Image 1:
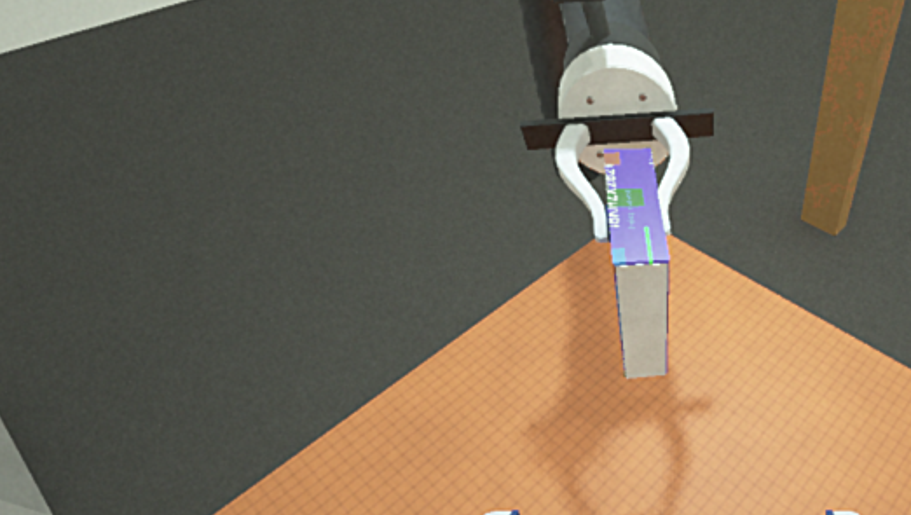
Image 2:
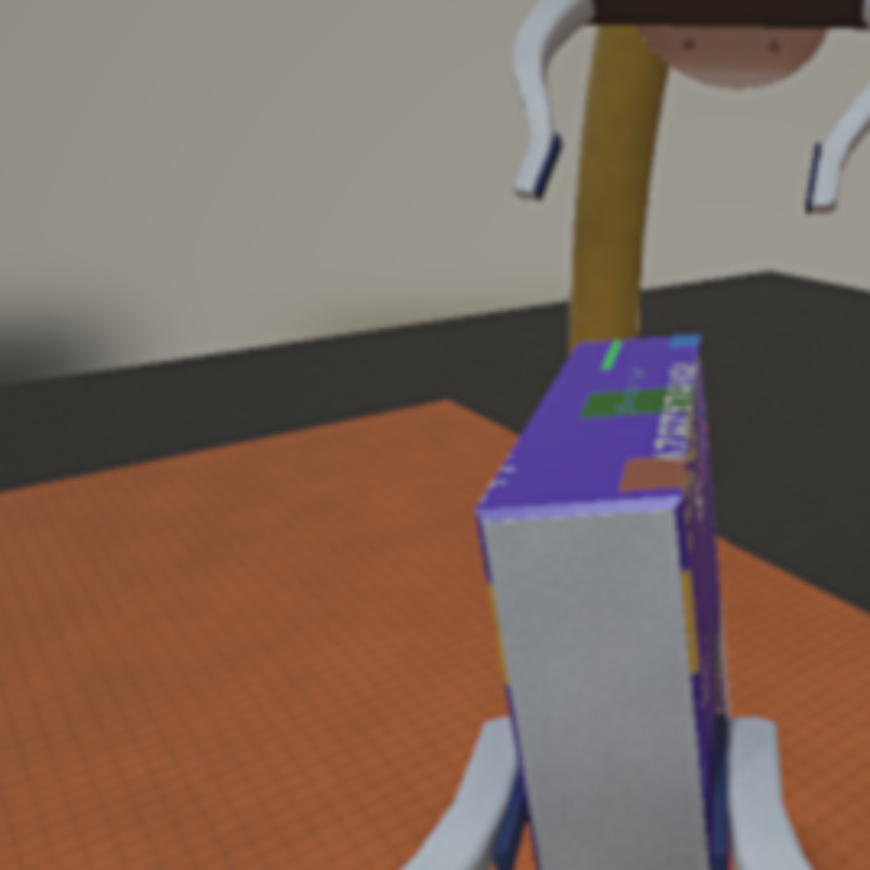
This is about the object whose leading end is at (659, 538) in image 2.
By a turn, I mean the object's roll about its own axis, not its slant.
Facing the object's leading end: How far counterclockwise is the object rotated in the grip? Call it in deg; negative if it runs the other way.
-4
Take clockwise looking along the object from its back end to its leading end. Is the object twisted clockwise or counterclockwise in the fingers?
counterclockwise
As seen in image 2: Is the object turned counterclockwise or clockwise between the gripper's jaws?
counterclockwise
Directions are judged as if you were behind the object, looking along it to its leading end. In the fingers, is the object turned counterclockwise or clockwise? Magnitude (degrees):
4° counterclockwise
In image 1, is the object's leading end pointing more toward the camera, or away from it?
toward
